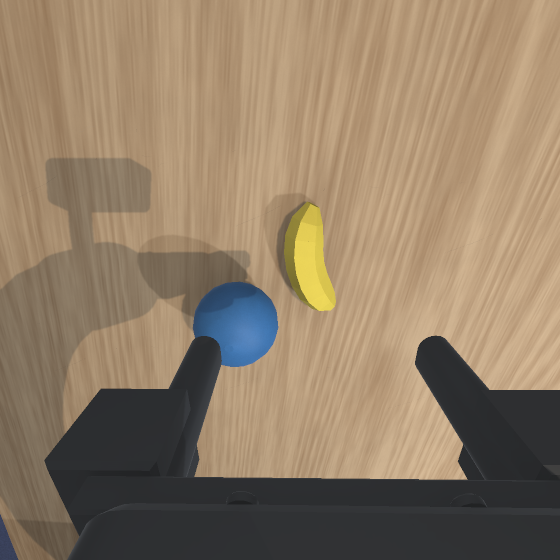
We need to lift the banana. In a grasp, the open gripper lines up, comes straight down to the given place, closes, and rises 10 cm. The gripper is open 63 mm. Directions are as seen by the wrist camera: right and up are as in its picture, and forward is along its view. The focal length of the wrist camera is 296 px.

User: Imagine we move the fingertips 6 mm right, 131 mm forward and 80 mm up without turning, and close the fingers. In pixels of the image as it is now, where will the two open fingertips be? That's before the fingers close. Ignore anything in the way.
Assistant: (263, 206) and (345, 205)

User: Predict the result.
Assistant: It slips out as the fingers close.

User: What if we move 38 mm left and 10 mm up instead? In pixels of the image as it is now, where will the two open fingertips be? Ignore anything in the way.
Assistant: (107, 321) and (298, 321)

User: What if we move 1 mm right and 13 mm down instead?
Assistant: (224, 393) and (418, 394)

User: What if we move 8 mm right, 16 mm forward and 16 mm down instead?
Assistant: (250, 384) and (416, 385)

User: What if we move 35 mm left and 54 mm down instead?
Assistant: (116, 516) and (308, 519)
